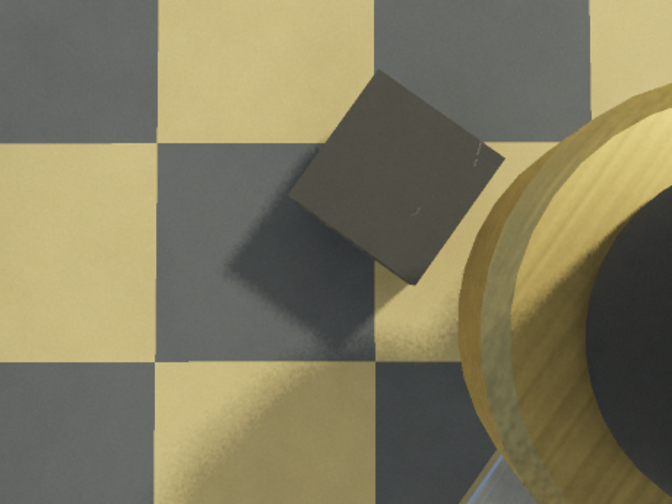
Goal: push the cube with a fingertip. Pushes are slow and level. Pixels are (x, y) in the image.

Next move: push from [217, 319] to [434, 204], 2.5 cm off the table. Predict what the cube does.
It slides, and turns counterclockwise by about 30° (seen from above).
